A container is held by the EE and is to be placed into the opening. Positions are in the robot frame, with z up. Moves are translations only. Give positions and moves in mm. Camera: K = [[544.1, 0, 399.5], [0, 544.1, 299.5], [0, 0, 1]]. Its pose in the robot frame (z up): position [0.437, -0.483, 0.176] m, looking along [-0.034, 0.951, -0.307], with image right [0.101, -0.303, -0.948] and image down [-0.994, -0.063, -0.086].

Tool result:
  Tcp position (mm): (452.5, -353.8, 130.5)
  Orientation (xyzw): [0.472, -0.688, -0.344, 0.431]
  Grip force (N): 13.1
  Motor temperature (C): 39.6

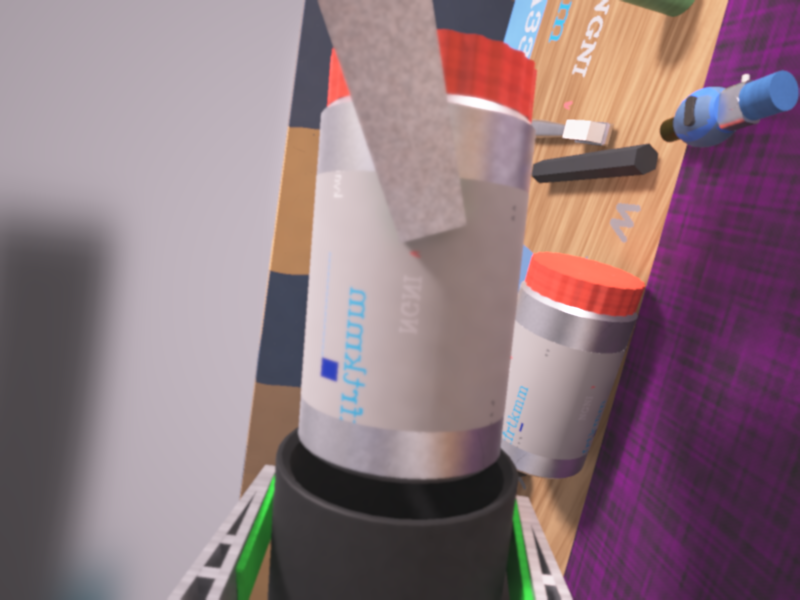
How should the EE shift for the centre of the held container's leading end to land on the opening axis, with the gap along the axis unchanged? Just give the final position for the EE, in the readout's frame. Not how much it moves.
(452.3, -355.0, 130.9)
